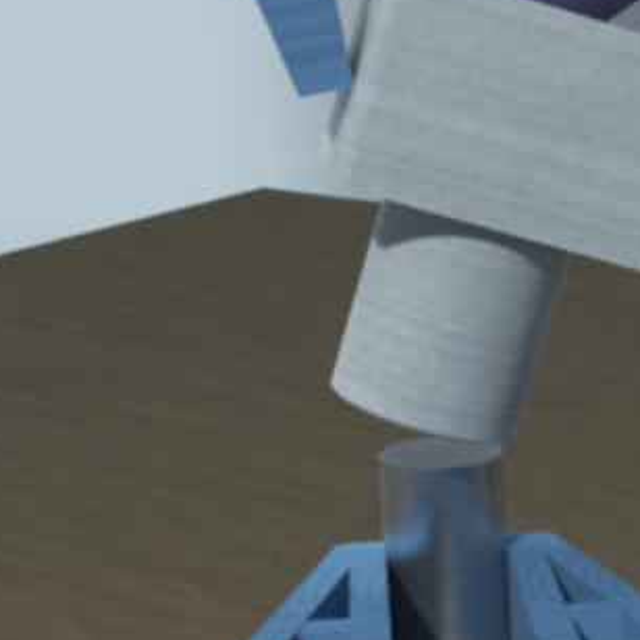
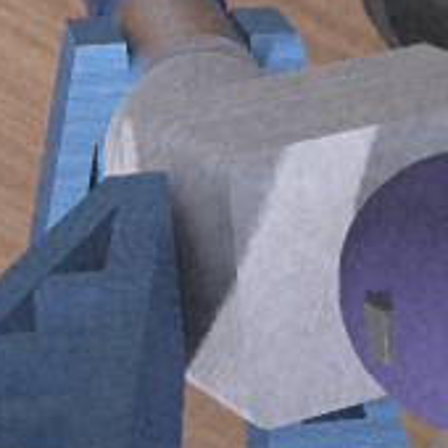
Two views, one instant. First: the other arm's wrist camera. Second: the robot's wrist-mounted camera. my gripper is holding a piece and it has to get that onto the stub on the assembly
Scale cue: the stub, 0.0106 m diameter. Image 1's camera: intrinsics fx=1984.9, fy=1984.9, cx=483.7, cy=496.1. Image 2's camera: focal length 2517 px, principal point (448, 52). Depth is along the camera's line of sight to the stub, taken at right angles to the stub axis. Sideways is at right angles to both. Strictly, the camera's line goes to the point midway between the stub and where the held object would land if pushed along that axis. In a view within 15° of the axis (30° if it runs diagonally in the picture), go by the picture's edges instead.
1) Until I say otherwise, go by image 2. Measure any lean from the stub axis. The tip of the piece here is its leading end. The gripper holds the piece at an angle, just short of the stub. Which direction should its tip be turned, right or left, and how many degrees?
Right, 17 degrees

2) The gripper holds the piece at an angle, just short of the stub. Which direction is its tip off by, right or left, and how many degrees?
Left, 17 degrees

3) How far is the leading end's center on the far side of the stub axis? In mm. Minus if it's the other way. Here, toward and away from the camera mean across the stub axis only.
2.3

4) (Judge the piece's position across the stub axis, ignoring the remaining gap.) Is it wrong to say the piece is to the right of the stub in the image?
Yes

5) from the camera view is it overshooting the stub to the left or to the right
to the left
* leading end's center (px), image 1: (423, 410)
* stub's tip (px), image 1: (440, 452)
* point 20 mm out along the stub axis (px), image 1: (428, 216)
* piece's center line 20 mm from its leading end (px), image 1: (492, 176)
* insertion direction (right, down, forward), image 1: [0.04, 0.96, 0.28]
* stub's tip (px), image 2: (202, 98)
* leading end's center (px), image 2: (193, 149)
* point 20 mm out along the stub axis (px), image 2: (235, 159)
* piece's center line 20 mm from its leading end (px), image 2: (313, 207)
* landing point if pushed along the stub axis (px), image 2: (187, 135)
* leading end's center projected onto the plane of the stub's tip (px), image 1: (426, 462)
